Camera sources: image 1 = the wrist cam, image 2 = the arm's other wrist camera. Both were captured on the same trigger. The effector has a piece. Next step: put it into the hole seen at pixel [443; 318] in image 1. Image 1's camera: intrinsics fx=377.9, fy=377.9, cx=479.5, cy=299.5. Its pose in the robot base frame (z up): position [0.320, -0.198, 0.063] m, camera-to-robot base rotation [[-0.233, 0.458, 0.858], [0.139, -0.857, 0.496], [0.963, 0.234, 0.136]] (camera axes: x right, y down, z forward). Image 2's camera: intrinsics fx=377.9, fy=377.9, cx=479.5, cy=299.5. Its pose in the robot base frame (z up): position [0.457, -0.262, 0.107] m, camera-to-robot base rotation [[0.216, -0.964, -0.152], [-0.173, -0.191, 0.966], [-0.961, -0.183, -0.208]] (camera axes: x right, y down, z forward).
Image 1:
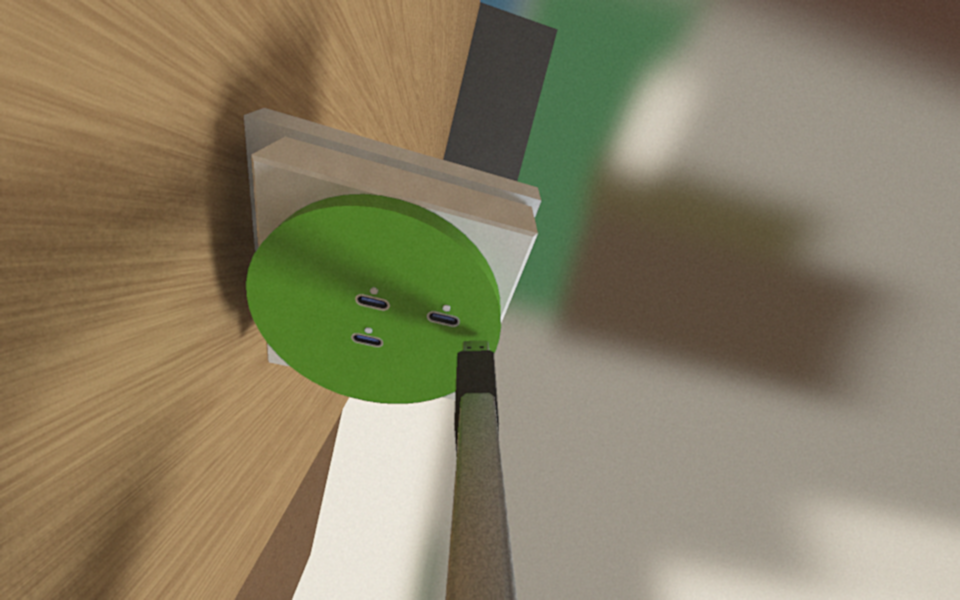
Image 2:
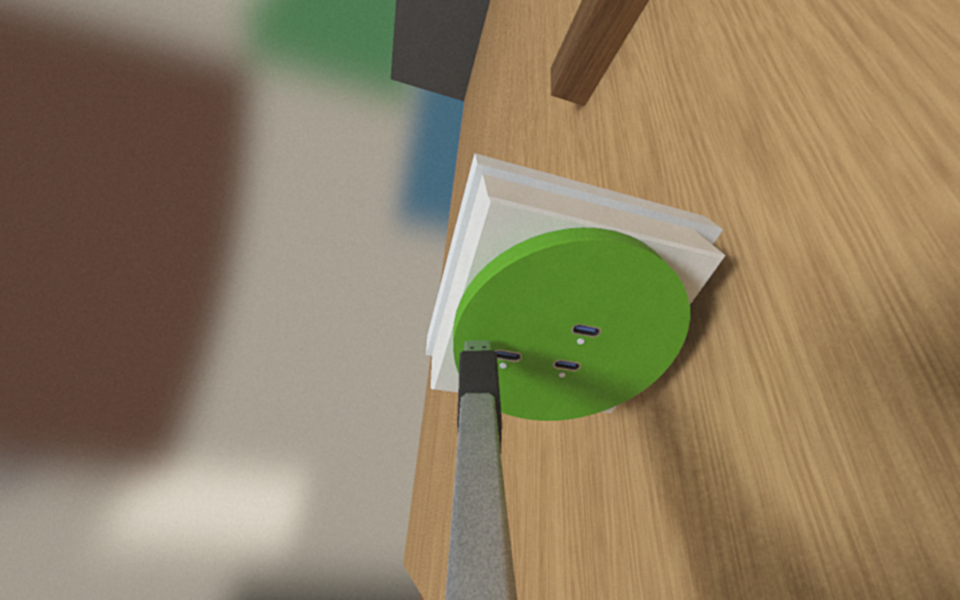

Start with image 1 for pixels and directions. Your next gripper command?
Tilt the piece's tail end 2.7° to the left, pivoting on its leading end. Twist it 16.1° clockwise, as seen from its tail end. Move the piece 10 mm to the left and 7 mm nearer to the camera. Then guide it straight in.

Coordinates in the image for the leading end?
[475, 343]

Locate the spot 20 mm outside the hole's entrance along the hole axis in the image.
[435, 367]

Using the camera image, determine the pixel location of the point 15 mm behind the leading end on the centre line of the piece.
[475, 379]

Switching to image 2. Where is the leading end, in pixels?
[477, 343]

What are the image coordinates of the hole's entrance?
[507, 355]

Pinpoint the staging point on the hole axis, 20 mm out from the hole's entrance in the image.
[516, 404]

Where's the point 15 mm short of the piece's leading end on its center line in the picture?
[478, 379]

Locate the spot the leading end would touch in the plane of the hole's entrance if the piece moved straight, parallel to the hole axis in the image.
[477, 338]

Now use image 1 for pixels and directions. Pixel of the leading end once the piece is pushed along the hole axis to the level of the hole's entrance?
[475, 338]

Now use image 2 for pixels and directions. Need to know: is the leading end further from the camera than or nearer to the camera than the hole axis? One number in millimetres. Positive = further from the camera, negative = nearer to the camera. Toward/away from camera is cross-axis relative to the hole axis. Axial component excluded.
-9

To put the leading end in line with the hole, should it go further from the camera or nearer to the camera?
Further
